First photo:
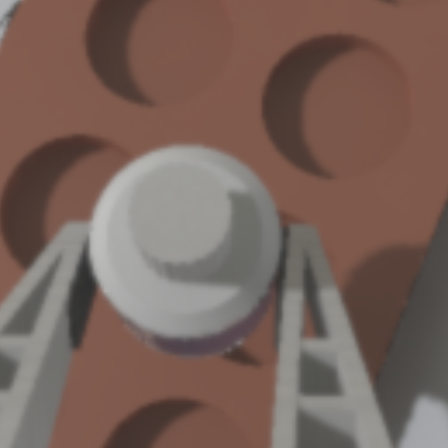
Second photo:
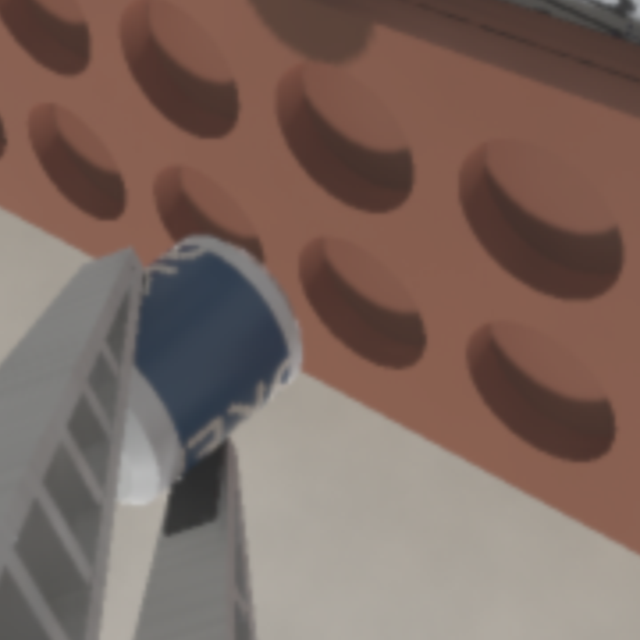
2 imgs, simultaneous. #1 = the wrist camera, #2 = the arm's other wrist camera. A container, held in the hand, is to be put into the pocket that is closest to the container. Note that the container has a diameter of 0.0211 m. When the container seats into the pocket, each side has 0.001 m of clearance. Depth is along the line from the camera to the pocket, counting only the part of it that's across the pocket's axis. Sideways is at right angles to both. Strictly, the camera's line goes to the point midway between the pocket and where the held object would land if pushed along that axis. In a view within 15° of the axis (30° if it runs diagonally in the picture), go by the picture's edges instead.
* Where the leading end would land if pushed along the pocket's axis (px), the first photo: (211, 308)
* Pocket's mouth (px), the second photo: (342, 139)
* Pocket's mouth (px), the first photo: (260, 286)
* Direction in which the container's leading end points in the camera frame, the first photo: [-0.04, 0.30, 0.95]
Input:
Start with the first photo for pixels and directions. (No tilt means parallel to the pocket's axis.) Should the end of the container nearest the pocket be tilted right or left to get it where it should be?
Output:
right
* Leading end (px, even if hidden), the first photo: (193, 276)
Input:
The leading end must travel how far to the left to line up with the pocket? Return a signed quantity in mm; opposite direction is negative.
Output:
-7.0
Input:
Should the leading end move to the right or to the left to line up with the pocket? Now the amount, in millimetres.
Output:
7.0 mm right
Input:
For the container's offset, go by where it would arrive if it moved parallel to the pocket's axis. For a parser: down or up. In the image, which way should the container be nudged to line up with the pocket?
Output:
up
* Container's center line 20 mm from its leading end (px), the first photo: (187, 247)
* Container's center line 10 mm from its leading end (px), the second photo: (188, 349)
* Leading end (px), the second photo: (246, 303)
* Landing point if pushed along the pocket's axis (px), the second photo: (380, 185)
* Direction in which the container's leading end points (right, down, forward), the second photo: [0.66, -0.48, 0.58]
